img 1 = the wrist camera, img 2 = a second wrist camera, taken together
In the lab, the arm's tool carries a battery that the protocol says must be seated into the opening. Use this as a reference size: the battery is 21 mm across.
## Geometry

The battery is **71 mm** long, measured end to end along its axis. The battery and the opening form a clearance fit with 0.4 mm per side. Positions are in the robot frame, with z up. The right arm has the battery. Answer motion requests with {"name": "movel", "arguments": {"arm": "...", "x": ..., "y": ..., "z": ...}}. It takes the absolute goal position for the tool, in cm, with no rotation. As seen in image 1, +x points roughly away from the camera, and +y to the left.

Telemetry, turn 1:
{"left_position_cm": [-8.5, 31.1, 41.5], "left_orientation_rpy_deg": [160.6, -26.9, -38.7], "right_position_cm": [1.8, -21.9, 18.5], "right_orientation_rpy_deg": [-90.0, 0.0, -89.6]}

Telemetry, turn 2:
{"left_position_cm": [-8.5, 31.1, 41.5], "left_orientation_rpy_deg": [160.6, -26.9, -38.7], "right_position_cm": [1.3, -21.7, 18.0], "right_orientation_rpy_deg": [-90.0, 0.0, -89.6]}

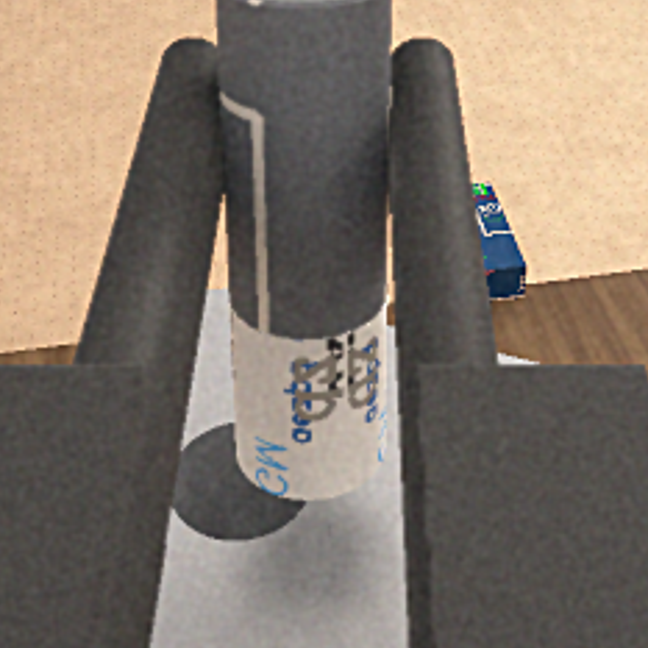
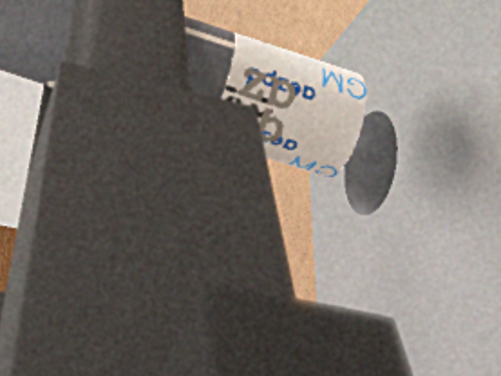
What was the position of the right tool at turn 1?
[1.8, -21.9, 18.5]

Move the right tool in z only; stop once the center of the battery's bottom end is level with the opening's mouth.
{"name": "movel", "arguments": {"arm": "right", "x": 1.3, "y": -21.7, "z": 16.8}}

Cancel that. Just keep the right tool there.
{"name": "movel", "arguments": {"arm": "right", "x": 1.3, "y": -21.7, "z": 18.0}}
